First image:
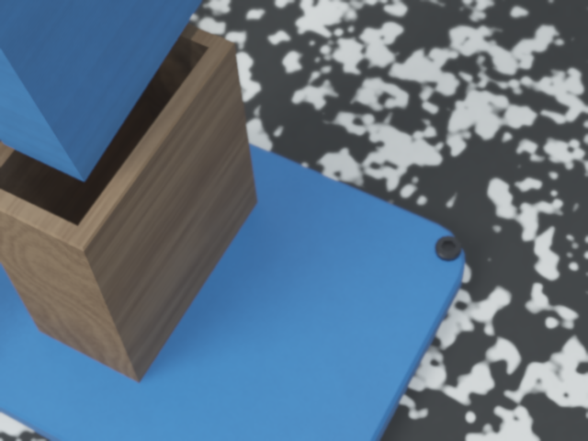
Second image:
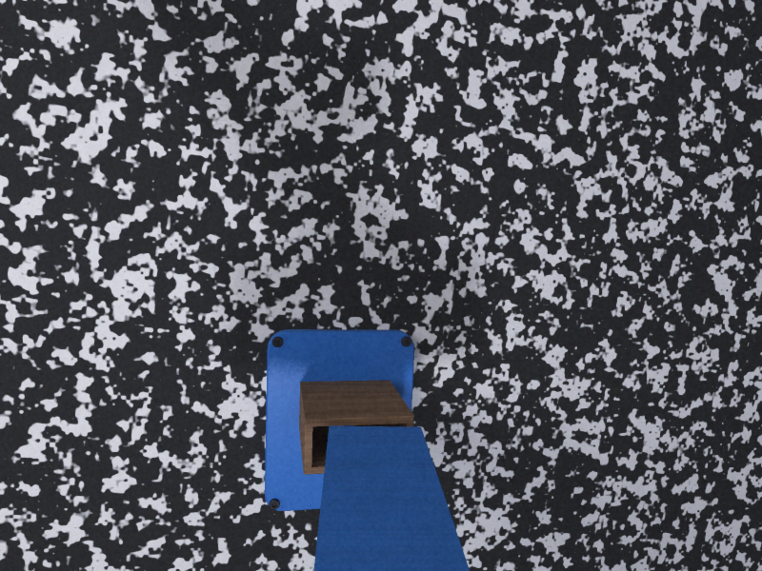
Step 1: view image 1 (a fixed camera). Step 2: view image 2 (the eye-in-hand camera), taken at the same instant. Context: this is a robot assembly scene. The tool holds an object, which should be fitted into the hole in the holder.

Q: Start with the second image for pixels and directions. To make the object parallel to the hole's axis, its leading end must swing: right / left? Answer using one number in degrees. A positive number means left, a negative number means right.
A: 7
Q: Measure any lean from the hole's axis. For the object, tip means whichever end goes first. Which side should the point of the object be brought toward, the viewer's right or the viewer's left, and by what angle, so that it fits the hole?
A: The viewer's left, 7°
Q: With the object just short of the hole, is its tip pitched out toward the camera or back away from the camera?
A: Back away from the camera
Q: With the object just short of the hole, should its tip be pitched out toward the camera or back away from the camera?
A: Out toward the camera
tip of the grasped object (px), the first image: x=106, y=69
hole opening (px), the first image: x=102, y=113
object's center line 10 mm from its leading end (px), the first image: x=91, y=38
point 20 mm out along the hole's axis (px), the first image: x=78, y=41
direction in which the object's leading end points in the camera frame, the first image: [0.11, 0.41, 0.91]
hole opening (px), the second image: x=359, y=445
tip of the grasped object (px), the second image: x=374, y=444
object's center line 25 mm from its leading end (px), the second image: x=377, y=469
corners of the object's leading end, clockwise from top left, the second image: x=329, y=425, x=421, y=427, x=419, y=463, x=327, y=462
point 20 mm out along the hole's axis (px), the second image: x=366, y=464
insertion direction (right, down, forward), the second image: [-0.20, -0.12, 0.97]
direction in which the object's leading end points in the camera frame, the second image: [-0.07, -0.12, 0.99]
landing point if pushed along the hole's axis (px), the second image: x=372, y=440
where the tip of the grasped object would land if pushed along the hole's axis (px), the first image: x=111, y=85
